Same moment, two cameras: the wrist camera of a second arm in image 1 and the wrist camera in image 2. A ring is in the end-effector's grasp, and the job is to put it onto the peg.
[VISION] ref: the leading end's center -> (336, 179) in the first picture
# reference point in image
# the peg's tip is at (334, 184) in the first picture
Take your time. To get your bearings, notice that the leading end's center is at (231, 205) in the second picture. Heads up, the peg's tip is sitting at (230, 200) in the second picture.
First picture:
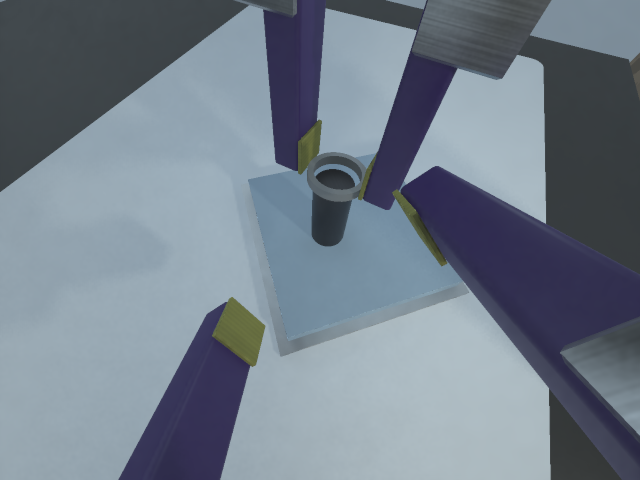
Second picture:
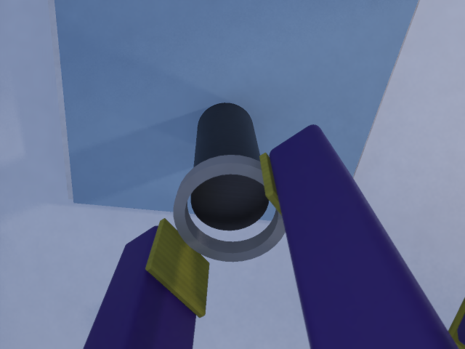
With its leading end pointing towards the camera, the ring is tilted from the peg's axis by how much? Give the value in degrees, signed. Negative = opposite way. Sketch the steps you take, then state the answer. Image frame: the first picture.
If it were straight, the ring would be seen about 42° from end-on
It's seen about 48° from end-on
Its rear end leans 48 - 42 = 6° away from the camera, so its leading end points towards the camera
Final answer: 6

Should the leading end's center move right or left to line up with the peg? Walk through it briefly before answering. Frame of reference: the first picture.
Leading end at (336, 179), peg at (334, 184)
Gap along the axis ≈ 3.7 mm
Pushed straight on, it lands at (335, 184)
Its miss has a component of 1.7 px right
Scale that way ≈ 1.89 px/mm
Offset = 1.7 / 1.89 = 0.9 mm
Final answer: Left

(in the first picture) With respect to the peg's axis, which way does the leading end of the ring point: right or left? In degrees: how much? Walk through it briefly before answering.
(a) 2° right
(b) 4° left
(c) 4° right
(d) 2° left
Leading end at (336, 179)
10 mm back along its center line: (339, 164)
If it were straight, that would be at (338, 165)
The difference has a component of 0.8 px right
At about 2.06 px/mm, that's 0.8 / 2.06 = 0.4 mm
Its rear end leans asin(0.4 / 10) = 2° that way, so its leading end points left
Final answer: d
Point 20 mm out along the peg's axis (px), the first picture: (338, 155)
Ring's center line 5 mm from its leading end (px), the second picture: (231, 215)
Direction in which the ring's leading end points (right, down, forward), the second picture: [0.01, -0.45, 0.89]
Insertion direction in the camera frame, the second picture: [-0.04, -0.52, 0.85]
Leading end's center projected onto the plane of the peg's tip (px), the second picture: (231, 197)

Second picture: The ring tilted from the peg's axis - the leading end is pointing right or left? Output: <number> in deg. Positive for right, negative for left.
3
